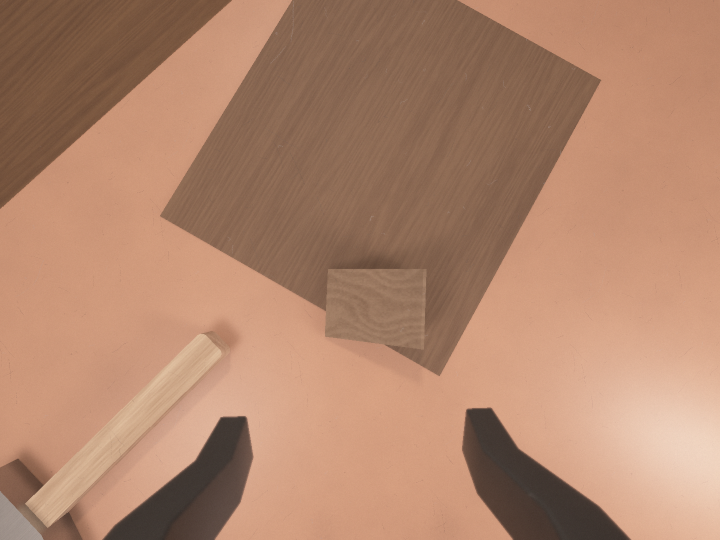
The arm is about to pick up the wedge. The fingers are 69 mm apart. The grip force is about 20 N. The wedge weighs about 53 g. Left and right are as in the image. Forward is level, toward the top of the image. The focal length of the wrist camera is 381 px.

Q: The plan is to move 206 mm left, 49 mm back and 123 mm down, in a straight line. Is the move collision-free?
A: Yes
